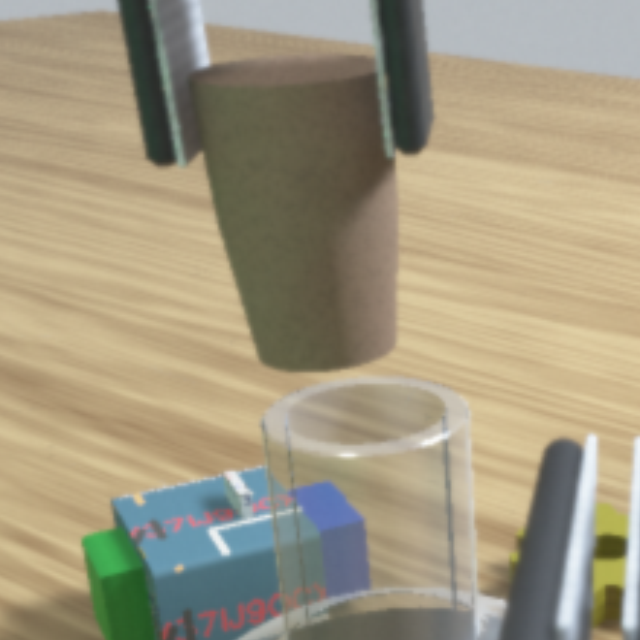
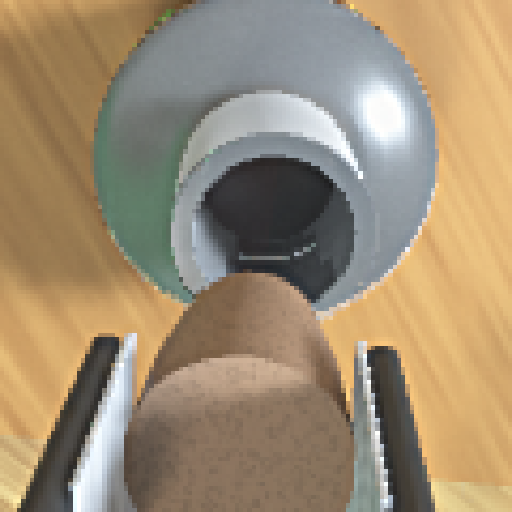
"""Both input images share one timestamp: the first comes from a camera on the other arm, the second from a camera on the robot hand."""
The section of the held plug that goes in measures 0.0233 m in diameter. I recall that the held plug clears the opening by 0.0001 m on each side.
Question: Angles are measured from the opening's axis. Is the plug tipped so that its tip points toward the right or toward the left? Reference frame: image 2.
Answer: Its tip points toward the right.

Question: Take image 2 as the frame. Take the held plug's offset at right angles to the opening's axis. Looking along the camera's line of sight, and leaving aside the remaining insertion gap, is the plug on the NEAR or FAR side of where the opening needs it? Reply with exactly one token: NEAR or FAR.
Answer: FAR

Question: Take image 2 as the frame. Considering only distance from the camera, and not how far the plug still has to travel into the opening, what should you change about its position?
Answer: Move it closer to the camera

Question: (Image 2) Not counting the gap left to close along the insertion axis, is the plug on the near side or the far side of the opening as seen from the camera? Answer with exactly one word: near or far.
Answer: far

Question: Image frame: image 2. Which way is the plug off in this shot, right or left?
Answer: It's off to the left.

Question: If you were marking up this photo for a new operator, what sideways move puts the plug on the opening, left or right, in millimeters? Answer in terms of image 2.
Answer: Right, 4.1 mm

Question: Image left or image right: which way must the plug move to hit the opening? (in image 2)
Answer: Image right
